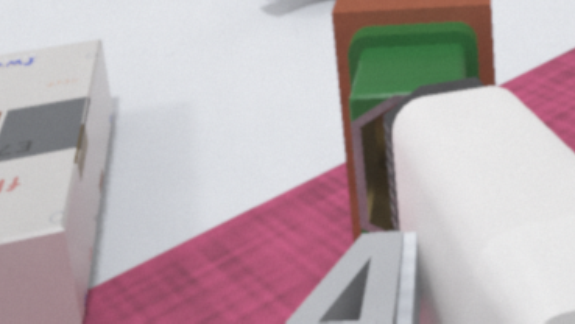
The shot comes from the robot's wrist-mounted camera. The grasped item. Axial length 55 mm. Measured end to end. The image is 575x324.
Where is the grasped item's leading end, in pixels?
(434,160)
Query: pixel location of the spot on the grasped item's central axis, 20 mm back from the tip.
(476,227)
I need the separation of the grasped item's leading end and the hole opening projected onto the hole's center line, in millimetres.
4.6 mm
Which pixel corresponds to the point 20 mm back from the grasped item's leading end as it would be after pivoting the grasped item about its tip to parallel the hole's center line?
(429,257)
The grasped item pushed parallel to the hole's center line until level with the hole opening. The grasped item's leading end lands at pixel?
(436,142)
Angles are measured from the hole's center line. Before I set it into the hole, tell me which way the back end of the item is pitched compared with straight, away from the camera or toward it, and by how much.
Toward the camera by 10.7°
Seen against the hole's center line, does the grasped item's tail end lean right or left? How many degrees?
Right, 14.2°
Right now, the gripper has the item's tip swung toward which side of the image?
Left
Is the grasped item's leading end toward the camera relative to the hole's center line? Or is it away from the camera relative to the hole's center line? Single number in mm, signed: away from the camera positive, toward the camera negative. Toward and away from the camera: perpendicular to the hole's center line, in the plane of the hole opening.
-4.9
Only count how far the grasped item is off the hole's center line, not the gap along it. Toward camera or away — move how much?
4.9 mm away from the camera.
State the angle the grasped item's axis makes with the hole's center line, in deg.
17.7°
